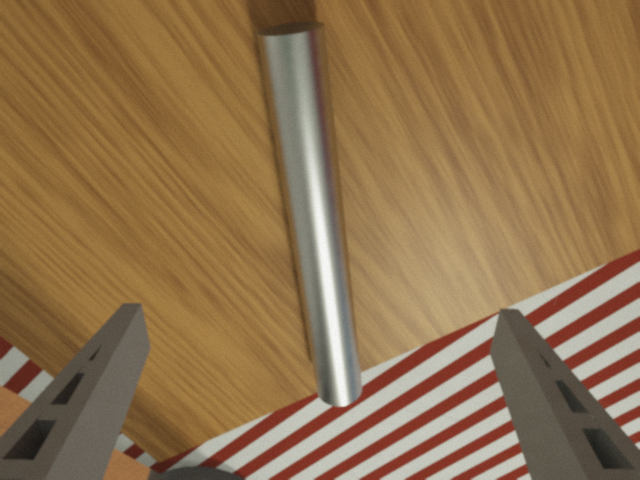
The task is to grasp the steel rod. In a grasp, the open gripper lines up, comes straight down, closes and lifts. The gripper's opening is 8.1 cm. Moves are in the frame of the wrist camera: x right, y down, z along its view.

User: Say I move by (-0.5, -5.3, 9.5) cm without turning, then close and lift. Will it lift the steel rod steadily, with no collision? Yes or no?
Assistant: No

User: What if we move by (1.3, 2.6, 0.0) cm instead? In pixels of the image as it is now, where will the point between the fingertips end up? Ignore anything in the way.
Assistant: (375, 442)

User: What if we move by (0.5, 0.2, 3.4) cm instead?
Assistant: (337, 314)
